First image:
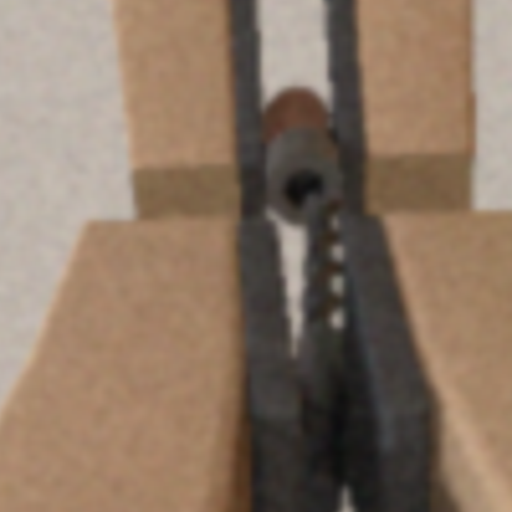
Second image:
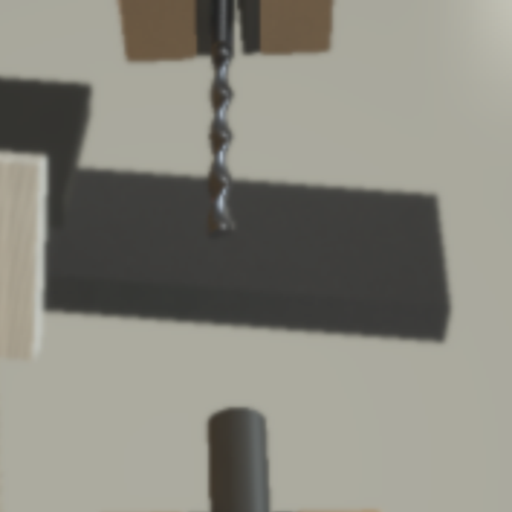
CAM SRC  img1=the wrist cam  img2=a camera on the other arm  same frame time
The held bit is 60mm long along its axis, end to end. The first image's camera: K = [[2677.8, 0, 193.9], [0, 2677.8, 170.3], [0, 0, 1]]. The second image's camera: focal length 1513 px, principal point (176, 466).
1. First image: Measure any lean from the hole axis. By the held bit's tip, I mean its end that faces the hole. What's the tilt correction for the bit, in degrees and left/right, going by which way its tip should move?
2° left
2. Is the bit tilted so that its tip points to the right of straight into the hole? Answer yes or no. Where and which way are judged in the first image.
yes
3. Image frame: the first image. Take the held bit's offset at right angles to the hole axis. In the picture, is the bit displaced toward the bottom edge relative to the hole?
No
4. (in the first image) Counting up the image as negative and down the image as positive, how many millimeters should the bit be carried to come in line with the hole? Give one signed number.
+2.9 mm
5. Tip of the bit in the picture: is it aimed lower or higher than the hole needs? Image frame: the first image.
higher
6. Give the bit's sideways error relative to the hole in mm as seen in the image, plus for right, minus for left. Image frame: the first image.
+1.1 mm
